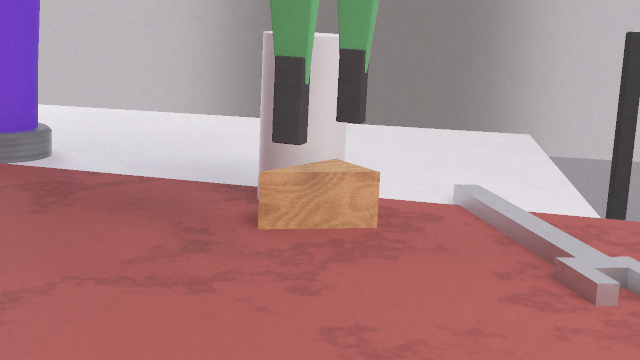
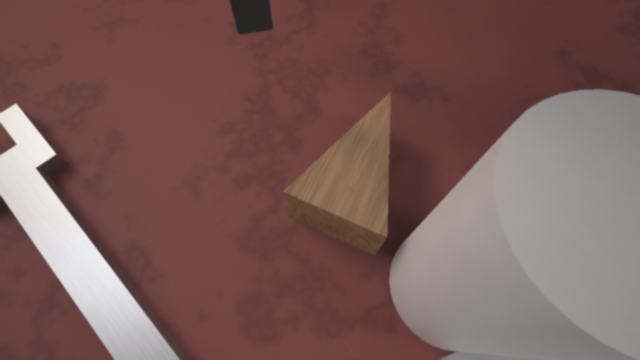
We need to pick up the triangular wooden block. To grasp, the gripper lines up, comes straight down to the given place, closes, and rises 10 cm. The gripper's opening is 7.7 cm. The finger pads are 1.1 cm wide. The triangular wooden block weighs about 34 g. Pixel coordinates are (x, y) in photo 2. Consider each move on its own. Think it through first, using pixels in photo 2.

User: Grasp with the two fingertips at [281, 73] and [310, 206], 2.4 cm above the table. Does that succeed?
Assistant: Way in: a finger hits the triangular wooden block at [325, 197].
Answer: No

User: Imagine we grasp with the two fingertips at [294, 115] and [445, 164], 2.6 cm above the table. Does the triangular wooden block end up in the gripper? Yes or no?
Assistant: Way in: clear.
The fingers overlap it by 0.8 cm from their tips.
Width at the pads: 2.0 cm
Once gripped, the pads press on it about 20° from head-on.
Weight: about 34 g
Center of mass: [351, 184], 2.1 cm horizontally from the middle of where it's gripped
The pads can hold that.
Answer: Yes

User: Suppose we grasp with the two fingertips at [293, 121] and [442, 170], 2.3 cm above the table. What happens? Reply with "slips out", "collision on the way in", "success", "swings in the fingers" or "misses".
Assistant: Way in: clear.
The fingers overlap it by 1.2 cm from their tips.
Width at the pads: 2.1 cm
Once gripped, the pads press on it about 20° from head-on.
Weight: about 34 g
Center of mass: [351, 184], 2.0 cm horizontally from the middle of where it's gripped
The pads can hold that.
Answer: success
